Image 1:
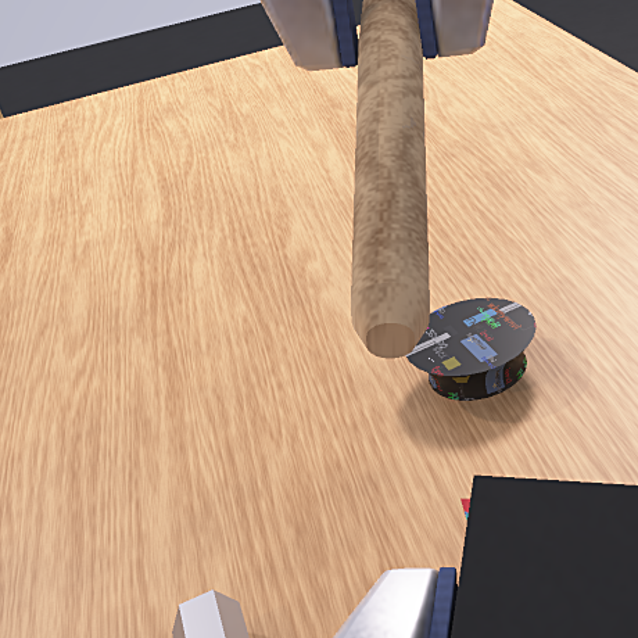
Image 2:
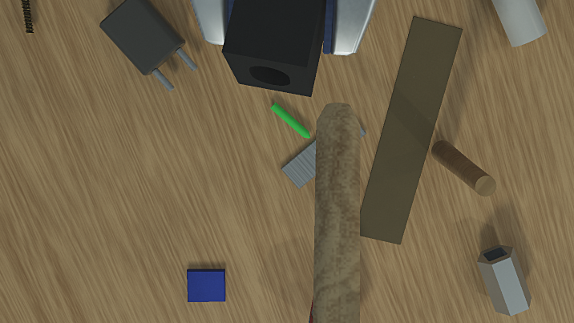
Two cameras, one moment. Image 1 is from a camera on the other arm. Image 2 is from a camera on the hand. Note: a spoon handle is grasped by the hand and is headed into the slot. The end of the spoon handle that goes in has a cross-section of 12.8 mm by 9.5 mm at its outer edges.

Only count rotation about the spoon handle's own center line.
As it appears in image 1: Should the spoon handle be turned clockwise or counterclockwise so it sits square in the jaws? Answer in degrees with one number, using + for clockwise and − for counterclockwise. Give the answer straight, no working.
-10
